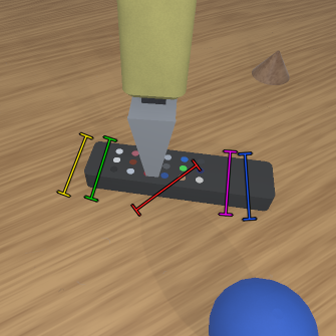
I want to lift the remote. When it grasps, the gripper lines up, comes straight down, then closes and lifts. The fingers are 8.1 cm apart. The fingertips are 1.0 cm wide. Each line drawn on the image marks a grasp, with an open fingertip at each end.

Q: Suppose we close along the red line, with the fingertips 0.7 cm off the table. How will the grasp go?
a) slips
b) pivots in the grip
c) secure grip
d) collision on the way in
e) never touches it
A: d
